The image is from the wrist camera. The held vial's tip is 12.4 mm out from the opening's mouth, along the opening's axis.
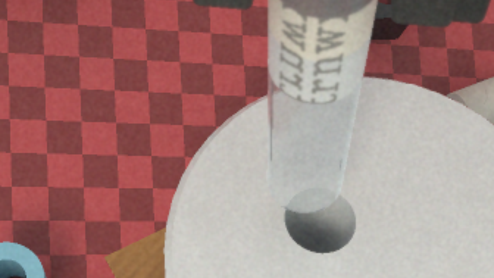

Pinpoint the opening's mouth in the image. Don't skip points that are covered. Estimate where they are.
(320, 220)

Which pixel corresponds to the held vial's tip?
(304, 182)

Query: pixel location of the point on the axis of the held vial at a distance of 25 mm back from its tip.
(311, 110)

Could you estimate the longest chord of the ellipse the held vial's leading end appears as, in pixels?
67

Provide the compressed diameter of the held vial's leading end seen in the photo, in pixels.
58

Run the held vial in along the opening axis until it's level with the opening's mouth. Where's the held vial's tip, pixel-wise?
(296, 209)

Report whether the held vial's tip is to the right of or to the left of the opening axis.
left

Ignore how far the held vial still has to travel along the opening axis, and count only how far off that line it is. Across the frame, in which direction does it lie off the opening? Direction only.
left

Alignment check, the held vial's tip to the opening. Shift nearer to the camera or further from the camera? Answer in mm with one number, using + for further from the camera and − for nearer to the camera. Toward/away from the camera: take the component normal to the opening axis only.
-0.5

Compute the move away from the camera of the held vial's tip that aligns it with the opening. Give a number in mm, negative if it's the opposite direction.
-0.5

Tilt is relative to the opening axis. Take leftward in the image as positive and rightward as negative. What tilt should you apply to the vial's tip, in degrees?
6°
